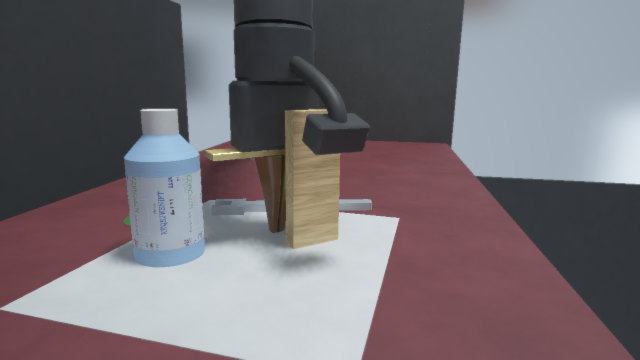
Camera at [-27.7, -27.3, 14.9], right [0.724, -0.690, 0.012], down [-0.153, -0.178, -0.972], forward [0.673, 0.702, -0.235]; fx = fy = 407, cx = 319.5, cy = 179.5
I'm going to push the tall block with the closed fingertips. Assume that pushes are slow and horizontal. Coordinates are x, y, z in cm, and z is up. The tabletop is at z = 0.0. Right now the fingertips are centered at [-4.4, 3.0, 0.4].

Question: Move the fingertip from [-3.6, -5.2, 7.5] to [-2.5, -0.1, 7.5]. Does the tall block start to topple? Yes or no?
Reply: Yes
